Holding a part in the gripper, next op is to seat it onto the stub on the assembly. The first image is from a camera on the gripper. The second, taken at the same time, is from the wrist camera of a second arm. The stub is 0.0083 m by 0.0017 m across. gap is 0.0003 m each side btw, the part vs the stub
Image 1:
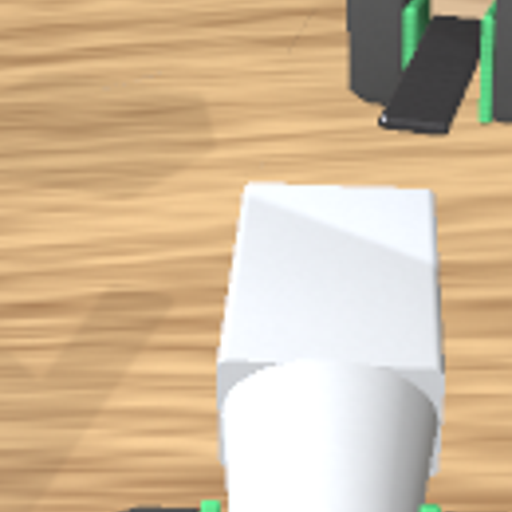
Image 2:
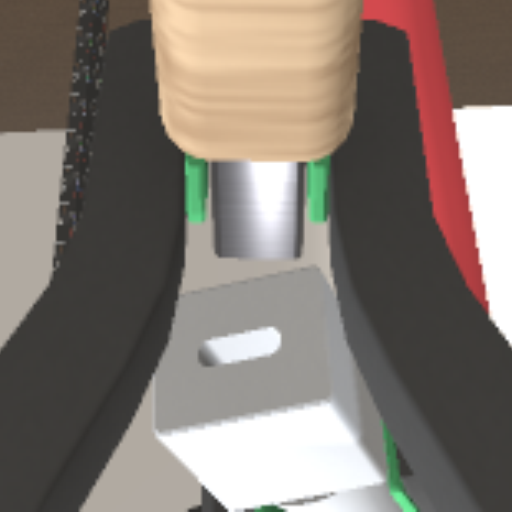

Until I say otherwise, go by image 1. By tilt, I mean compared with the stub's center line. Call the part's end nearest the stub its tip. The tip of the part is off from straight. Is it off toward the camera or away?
away

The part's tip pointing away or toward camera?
away

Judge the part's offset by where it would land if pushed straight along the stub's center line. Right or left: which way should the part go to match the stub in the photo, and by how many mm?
Right, 2.1 mm

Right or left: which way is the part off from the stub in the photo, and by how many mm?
Left, 2.1 mm

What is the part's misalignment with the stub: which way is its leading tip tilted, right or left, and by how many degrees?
Left, 15.3 degrees

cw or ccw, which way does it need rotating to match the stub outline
ccw

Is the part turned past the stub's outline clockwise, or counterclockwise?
clockwise
